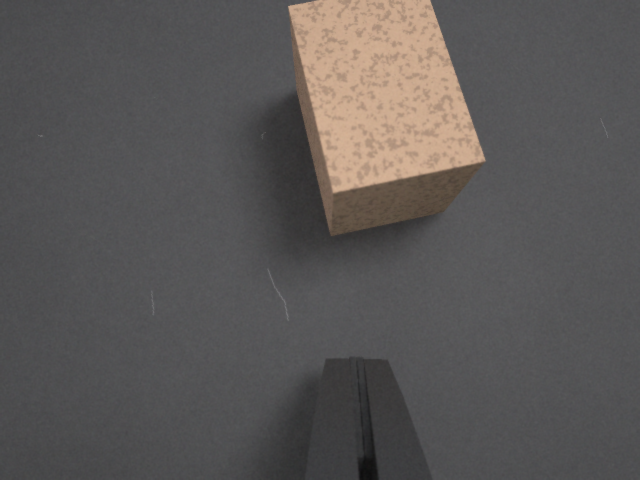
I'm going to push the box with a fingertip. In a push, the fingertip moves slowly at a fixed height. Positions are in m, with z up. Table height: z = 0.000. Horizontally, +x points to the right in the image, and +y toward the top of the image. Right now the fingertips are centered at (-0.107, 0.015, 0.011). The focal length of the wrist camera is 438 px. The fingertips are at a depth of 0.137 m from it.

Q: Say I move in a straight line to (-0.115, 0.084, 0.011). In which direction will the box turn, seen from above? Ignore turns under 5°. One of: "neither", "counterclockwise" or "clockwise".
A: clockwise

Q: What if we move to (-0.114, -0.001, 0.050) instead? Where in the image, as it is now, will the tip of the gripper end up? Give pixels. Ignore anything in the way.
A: (338, 453)
